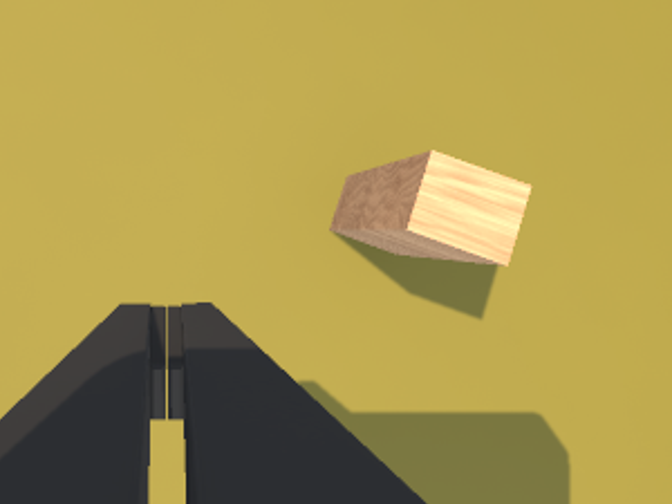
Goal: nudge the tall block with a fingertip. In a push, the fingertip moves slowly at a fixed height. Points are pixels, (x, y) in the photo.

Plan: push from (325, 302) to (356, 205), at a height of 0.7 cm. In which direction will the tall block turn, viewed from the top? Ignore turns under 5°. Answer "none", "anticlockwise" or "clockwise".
clockwise
